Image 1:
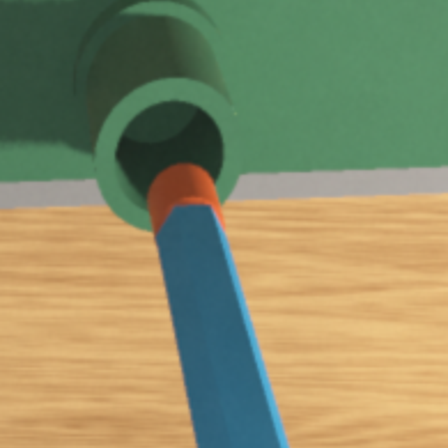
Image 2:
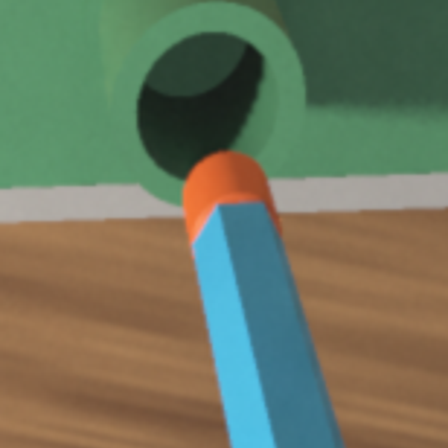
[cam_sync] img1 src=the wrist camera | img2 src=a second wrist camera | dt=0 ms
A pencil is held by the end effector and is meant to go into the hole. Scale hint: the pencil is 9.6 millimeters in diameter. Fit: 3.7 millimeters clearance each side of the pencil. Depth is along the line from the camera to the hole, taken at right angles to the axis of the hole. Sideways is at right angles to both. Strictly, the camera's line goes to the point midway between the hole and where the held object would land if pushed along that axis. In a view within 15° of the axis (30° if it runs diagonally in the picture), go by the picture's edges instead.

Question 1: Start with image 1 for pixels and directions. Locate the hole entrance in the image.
(169, 159)

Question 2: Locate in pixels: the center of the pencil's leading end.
(180, 196)

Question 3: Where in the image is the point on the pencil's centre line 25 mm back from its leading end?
(200, 274)

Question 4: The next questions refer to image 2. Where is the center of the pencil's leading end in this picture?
(224, 193)

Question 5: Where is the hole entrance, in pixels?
(207, 109)

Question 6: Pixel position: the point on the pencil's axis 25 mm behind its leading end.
(249, 291)

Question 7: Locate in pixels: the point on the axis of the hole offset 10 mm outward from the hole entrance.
(215, 140)

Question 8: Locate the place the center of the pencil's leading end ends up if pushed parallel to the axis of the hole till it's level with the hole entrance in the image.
(208, 128)

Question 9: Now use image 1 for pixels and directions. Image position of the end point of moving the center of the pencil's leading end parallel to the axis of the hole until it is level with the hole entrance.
(168, 144)

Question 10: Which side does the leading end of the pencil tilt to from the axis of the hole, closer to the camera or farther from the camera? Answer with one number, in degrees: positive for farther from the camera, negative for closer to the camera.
0

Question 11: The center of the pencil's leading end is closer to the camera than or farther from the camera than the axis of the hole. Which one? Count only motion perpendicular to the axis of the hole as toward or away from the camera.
Closer

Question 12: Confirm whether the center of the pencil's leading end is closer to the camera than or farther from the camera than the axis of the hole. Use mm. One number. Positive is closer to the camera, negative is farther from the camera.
2

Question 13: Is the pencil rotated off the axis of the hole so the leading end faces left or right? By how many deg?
0°
